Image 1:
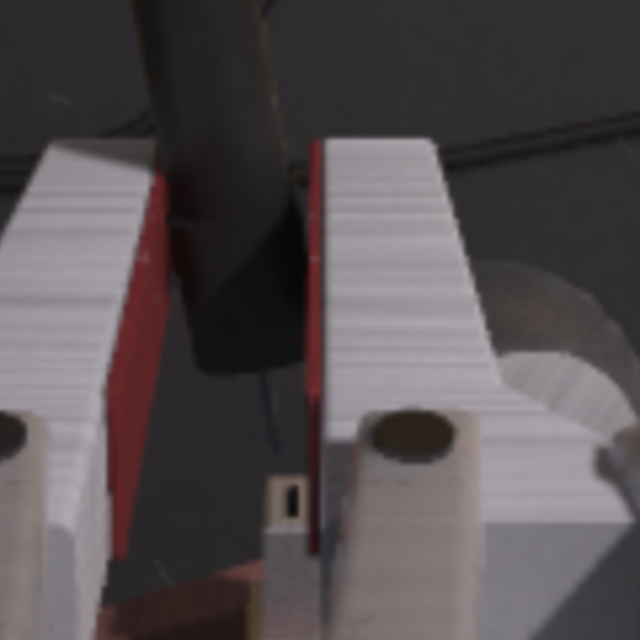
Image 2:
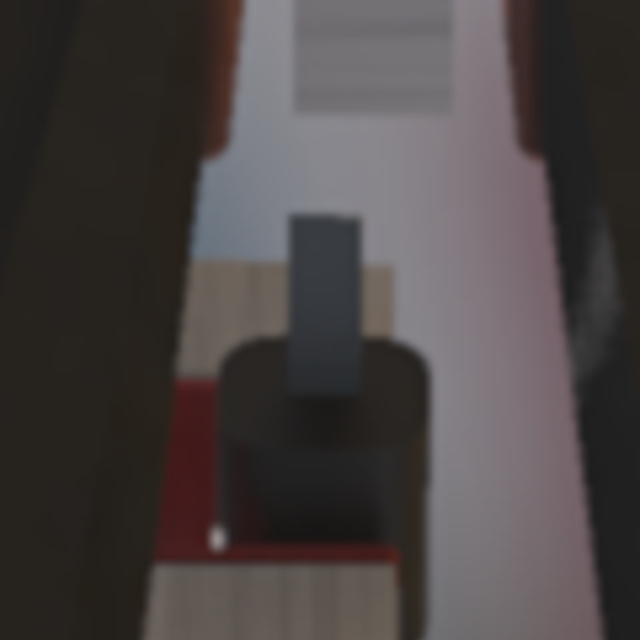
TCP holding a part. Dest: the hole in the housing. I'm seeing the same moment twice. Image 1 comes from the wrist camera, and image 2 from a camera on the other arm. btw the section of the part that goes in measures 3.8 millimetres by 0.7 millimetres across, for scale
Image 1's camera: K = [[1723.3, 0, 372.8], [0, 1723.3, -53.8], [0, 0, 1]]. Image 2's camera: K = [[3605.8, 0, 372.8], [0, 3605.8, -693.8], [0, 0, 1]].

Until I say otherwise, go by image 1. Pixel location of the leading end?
(277, 443)

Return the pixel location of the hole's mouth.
(291, 501)

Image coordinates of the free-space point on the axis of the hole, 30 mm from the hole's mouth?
(291, 176)

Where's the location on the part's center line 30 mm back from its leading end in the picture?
(215, 109)

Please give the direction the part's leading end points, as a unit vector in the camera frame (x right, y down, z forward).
[0.14, 0.94, 0.30]

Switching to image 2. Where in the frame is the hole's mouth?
(373, 90)

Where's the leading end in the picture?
(325, 218)

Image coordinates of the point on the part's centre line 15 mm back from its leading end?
(323, 472)

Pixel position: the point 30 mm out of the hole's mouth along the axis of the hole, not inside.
(373, 536)

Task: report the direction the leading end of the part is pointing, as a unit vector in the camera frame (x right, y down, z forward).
[0.01, -0.95, -0.30]

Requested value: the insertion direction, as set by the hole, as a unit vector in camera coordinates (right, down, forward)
[0.00, -0.89, -0.45]

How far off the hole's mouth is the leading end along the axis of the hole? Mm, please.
7.2 mm

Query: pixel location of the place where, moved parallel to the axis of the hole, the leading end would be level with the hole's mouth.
(324, 104)

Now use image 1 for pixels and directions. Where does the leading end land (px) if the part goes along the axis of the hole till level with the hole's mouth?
(278, 518)

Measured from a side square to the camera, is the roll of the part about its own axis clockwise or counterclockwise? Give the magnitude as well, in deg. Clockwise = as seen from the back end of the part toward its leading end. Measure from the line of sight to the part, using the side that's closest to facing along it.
Hard to tell from this view: somewhere between 15 degrees clockwise and 32 degrees counterclockwise. A closer look or another angle would help.

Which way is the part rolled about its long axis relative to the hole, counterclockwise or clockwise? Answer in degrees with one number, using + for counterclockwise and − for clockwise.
0

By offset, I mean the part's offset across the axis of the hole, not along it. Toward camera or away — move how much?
2.4 mm away from the camera.

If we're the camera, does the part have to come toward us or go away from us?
away from us

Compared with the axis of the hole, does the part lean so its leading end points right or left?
right
